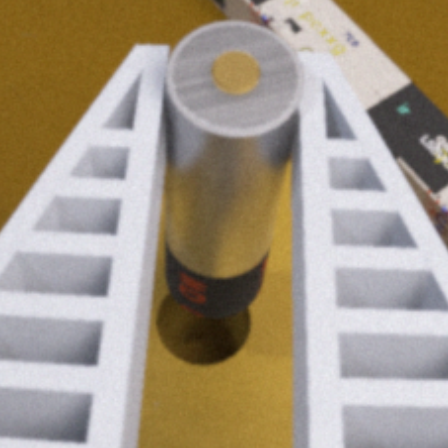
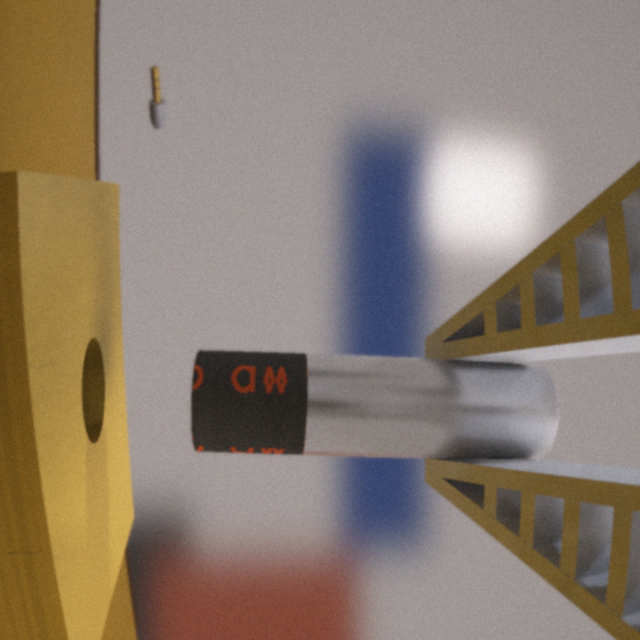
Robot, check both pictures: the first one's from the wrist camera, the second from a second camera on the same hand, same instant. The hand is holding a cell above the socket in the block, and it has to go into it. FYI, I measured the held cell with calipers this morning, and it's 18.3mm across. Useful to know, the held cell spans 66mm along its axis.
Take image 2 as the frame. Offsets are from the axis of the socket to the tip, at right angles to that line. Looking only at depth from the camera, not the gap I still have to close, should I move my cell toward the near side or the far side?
Toward the near side.

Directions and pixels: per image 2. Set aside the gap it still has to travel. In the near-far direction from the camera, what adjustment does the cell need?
Move it nearer the camera.

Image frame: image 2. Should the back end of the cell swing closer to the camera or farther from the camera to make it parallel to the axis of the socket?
Farther

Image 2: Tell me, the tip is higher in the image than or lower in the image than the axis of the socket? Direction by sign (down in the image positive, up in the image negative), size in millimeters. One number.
1.8

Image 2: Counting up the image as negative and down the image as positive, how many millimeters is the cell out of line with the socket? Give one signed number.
+1.8 mm

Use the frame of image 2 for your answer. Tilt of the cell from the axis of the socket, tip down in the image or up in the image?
Up

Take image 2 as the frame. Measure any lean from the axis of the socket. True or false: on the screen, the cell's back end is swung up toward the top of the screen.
False
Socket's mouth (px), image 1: (203, 321)
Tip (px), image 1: (214, 273)
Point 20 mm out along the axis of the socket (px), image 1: (204, 277)
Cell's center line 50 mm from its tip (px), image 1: (229, 133)
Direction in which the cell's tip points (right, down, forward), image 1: [-0.05, 0.48, 0.88]
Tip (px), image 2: (196, 400)
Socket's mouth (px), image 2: (94, 390)
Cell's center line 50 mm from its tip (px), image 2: (467, 409)
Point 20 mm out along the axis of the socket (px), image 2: (205, 390)
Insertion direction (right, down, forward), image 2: [-1.00, 0.00, -0.05]
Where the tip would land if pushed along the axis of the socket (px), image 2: (96, 400)
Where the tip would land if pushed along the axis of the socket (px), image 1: (213, 313)
